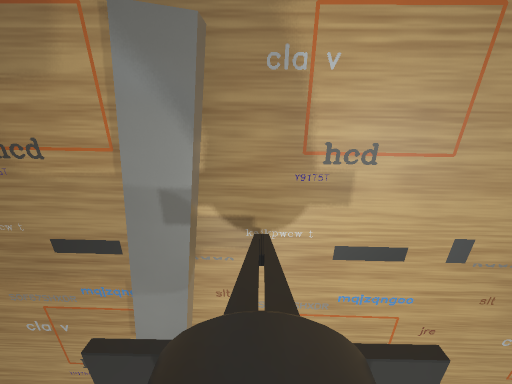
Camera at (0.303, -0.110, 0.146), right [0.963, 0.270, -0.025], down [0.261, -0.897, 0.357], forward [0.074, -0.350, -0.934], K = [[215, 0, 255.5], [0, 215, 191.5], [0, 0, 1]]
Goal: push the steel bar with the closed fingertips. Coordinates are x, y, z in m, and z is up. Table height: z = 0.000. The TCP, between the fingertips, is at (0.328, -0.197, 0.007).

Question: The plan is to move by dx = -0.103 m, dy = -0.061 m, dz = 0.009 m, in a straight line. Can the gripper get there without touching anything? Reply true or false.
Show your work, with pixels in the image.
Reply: Path of the gripper's tip: (261, 238) to (112, 276)
Height above the table: 0.007 m to 0.016 m
After 0.049 m, a finger hits the steel bar at (188, 253).
Answer: false
